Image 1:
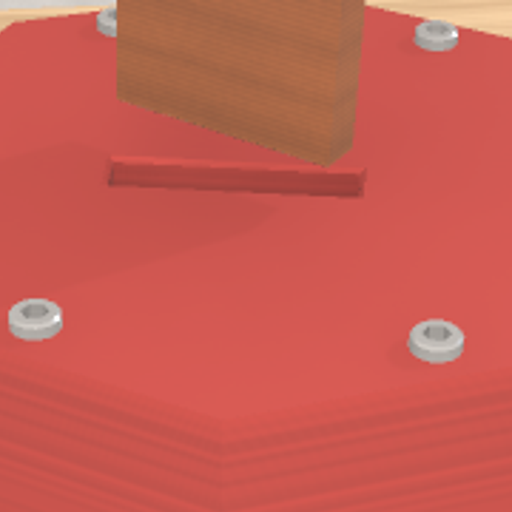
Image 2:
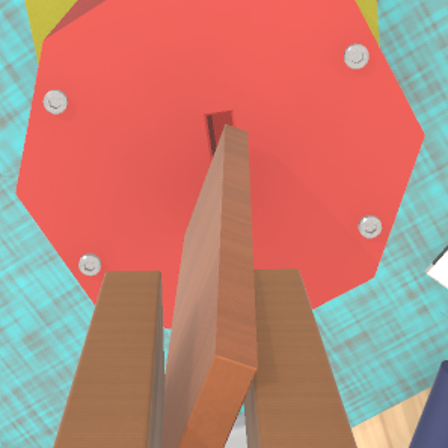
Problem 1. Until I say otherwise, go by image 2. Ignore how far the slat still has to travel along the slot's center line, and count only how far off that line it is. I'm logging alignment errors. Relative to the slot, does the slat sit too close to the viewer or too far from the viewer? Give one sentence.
It sits too far from the viewer.

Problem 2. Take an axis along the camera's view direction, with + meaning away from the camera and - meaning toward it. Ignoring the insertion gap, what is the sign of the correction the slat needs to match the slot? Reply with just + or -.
-

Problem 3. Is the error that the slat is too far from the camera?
Yes

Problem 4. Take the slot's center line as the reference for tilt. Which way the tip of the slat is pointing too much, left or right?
It points too much to the right.

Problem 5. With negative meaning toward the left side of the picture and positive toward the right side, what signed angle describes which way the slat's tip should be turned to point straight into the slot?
-1.8°

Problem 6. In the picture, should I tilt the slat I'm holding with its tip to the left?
Yes

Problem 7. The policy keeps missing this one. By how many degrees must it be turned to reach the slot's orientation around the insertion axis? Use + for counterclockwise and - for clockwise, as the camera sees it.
27.6°

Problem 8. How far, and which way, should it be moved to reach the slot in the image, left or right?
3 mm right

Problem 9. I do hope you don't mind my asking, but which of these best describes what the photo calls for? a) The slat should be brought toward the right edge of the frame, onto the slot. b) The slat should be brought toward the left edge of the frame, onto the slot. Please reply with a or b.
a

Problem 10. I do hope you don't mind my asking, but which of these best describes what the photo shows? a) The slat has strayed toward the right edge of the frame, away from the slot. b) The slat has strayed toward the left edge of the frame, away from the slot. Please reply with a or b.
b

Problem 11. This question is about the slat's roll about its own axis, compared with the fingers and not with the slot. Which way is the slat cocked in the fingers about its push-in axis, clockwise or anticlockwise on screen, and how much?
clockwise, 19.9°
